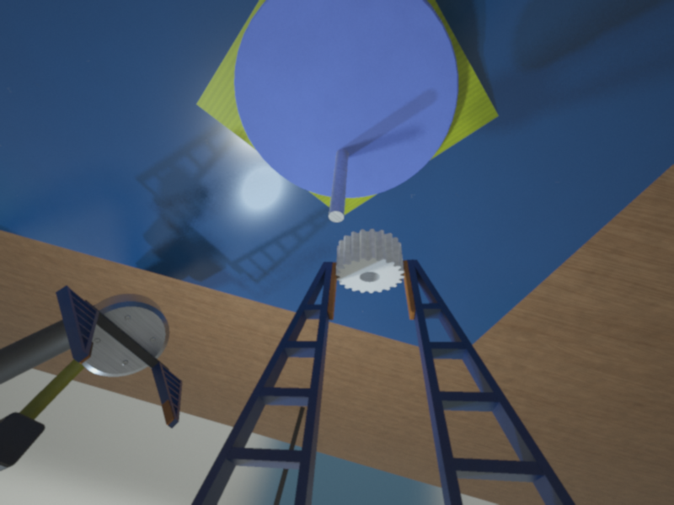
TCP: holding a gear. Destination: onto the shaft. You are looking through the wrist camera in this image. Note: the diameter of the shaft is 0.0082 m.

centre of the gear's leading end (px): [368, 249]
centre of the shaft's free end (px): [336, 216]
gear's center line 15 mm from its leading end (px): [369, 276]
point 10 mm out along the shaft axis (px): [334, 230]
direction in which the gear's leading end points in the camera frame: [0.04, -0.82, 0.58]
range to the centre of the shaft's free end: 15.4 cm
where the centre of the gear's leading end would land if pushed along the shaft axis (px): [368, 214]
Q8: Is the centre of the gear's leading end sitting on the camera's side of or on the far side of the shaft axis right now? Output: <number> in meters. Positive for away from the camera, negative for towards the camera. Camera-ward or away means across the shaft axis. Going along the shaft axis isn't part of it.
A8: -0.0025
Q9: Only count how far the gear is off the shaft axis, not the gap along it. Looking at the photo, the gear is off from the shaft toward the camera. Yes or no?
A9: Yes
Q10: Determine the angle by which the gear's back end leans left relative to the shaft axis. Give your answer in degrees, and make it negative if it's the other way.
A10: -2
